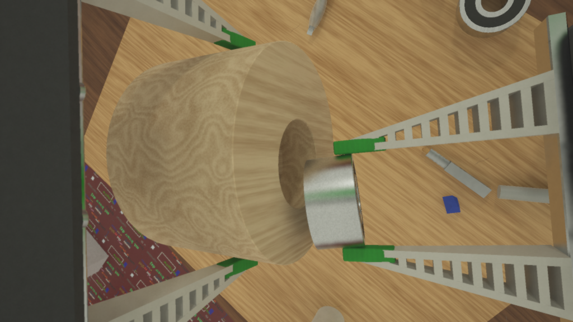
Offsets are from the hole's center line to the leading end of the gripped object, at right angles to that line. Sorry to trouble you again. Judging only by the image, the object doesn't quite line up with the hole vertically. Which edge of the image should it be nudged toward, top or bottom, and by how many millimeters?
Top, 19.2 mm
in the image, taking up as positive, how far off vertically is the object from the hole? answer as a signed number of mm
-19.2 mm
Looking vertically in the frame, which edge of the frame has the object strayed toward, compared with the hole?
The bottom edge
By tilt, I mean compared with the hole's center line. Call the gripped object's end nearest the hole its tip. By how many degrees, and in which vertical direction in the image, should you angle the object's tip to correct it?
10° up
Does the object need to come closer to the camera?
Yes.
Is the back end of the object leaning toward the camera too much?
No
